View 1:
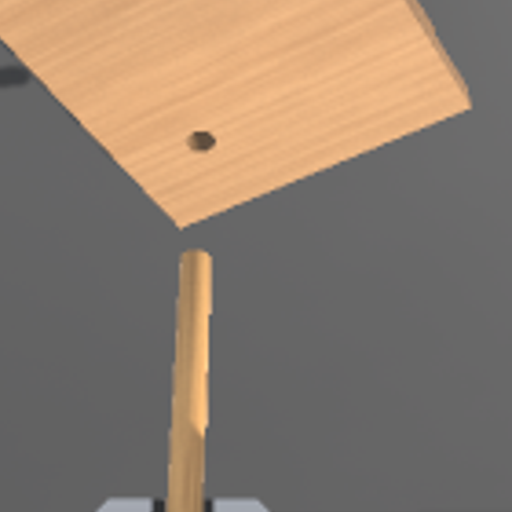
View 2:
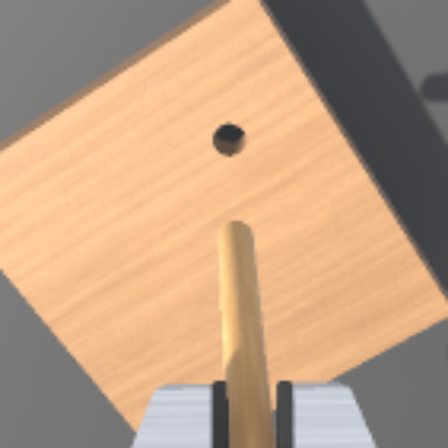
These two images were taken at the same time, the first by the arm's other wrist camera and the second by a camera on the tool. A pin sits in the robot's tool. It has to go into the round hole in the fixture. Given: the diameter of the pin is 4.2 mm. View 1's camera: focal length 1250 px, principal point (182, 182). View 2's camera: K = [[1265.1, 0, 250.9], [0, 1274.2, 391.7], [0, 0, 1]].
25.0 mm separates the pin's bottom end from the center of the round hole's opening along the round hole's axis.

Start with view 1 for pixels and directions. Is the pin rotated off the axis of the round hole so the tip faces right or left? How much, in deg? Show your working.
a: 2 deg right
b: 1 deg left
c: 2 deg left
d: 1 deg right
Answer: Tip at (195, 259)
30 mm back along its center line: (187, 451)
If it were straight, that would be at (197, 452)
The difference has a component of 10.1 px left
At about 8.38 px/mm, that's 10.1 / 8.38 = 1.2 mm
Its back end leans asin(1.2 / 30) = 2° that way, so its tip points right
Answer: a
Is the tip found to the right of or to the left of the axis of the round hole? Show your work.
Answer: Tip at (195, 259), round hole at (200, 141)
Gap along the axis ≈ 25.0 mm
Pushed straight in, it lands at (194, 131)
Its miss has a component of 5.7 px left
Scale that way ≈ 6.65 px/mm
Offset = 5.7 / 6.65 = 0.9 mm
Answer: left
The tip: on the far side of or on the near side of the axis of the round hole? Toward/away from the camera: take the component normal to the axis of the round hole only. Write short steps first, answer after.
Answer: View 1: tip at (195, 259), round hole at (200, 141)
View 2: tip at (235, 236), round hole at (229, 140)
Let g be the gap along the axis, d the offset away from view 1's camera, and s the offset to the right in view 1
s ≈ -0.9 mm
In view 1 it looks 16.0 mm out along the axis: 0.7 g + 0.71 d = 16.0
In view 2 it looks 11.0 mm out along the axis: 0.36 g - 0.93 d + 0.06 s = 11.0
Solving: g = 25.1 mm, d = -2.2 mm
Answer: near side
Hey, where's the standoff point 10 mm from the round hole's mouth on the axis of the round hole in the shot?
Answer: (201, 190)
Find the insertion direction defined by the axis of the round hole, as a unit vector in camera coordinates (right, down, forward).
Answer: [0.00, -0.72, 0.69]
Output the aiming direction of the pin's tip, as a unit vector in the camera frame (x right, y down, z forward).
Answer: [0.04, -0.72, 0.70]
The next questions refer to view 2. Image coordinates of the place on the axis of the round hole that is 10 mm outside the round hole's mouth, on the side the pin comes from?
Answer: (228, 169)
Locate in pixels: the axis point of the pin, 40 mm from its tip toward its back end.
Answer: (251, 433)
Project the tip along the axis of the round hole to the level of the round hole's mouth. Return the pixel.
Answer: (236, 155)
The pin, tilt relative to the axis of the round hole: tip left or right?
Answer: left
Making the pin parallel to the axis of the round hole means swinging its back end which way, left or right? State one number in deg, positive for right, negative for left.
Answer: -2
